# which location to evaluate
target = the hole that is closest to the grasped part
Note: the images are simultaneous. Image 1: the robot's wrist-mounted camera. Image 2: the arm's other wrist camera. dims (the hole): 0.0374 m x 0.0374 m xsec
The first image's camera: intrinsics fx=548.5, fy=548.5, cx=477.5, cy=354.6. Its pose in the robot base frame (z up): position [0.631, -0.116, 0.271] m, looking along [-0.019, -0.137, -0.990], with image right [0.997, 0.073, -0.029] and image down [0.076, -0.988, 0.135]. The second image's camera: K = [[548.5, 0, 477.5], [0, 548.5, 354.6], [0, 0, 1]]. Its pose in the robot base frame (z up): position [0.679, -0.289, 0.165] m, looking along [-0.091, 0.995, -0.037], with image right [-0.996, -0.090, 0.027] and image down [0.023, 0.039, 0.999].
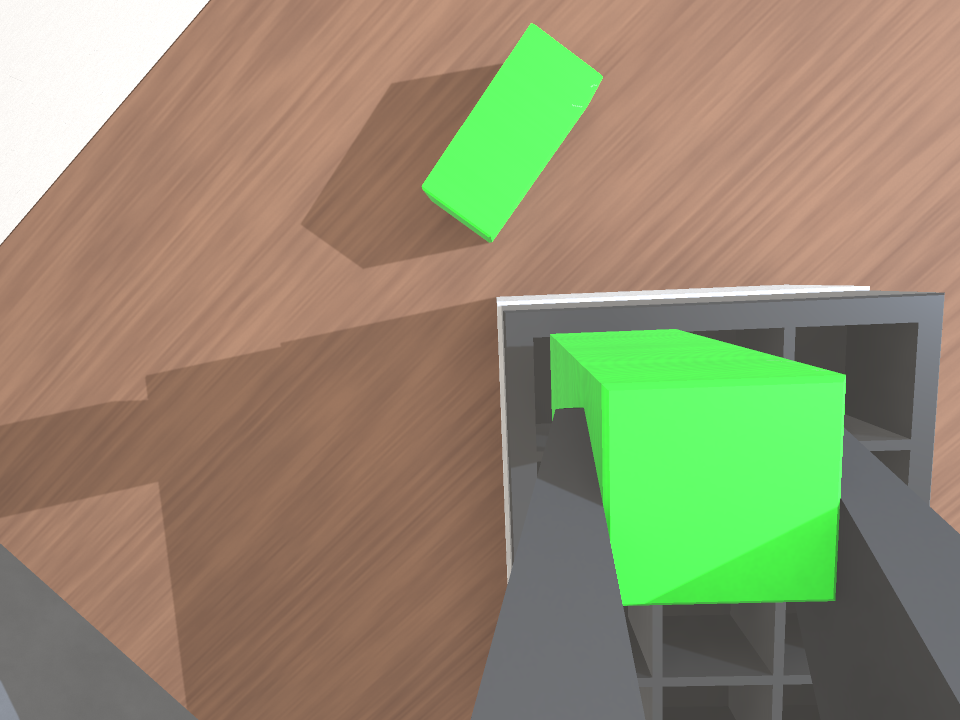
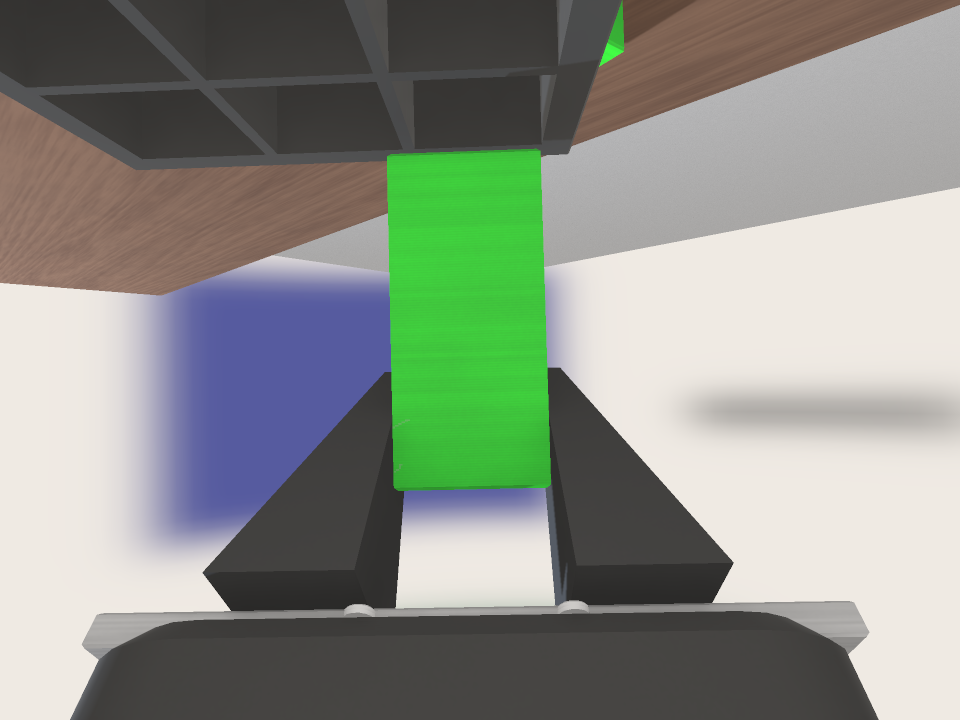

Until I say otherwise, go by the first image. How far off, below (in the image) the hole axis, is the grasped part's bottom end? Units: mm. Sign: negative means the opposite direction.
-3.4
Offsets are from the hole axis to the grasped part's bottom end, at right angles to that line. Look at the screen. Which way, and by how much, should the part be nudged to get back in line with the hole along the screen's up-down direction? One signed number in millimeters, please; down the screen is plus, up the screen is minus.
+3.4 mm
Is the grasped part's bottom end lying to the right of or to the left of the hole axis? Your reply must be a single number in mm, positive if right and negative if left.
2.9
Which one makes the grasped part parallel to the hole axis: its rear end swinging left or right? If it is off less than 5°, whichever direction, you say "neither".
neither
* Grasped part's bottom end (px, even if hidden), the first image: (612, 392)
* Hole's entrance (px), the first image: (593, 393)
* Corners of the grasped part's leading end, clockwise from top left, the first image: (552, 336), (671, 331), (670, 446), (555, 450)
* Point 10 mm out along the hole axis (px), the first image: (599, 400)
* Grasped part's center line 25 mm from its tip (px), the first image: (633, 412)
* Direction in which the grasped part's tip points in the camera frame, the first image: [0.03, -0.14, 0.99]
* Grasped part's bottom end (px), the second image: (466, 177)
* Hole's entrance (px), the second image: (476, 116)
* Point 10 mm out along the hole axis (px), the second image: (477, 154)
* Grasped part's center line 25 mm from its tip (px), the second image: (469, 271)
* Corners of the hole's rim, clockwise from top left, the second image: (391, 81), (556, 74), (541, 144), (414, 149)
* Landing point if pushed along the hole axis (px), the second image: (465, 123)
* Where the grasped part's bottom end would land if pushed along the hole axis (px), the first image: (602, 382)
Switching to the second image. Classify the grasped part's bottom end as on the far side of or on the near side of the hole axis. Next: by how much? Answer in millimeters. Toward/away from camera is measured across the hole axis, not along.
3.4 mm to the far side
